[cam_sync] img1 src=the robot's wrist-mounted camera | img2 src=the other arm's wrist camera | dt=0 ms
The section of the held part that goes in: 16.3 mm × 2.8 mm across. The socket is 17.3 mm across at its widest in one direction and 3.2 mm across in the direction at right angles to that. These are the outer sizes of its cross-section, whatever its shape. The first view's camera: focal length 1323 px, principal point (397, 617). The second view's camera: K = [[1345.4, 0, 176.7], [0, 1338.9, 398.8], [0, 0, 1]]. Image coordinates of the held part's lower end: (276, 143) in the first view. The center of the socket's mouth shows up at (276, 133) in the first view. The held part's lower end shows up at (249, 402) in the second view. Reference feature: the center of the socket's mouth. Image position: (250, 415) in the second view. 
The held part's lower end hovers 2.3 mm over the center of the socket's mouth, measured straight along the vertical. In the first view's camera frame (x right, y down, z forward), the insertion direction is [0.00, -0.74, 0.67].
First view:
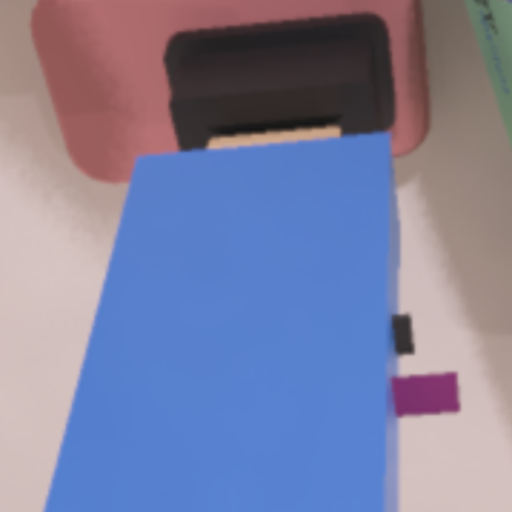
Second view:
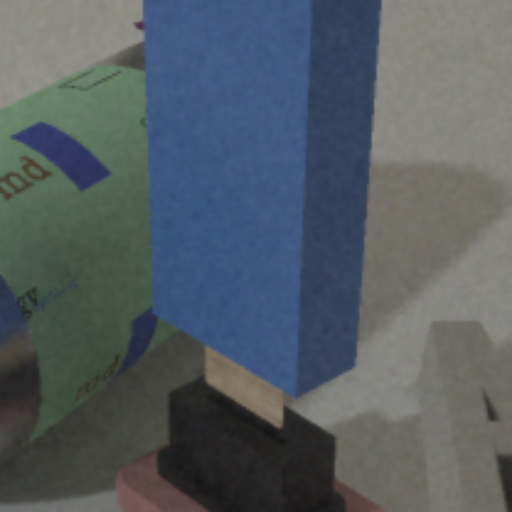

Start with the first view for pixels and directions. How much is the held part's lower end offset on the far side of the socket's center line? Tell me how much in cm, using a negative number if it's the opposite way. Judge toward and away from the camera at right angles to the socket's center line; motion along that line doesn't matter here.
0.00
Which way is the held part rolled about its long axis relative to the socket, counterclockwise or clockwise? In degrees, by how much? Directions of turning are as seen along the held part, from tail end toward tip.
0°
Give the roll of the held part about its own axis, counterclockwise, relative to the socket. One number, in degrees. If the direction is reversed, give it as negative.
0
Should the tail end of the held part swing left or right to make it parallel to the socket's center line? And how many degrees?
0°
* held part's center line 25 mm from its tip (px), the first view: (262, 256)
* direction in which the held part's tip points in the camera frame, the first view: [0.00, -0.74, 0.67]
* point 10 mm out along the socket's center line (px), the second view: (251, 358)
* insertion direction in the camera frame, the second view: [0.02, 0.82, 0.57]
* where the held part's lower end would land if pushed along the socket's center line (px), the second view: (249, 414)
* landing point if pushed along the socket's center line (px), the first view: (277, 133)
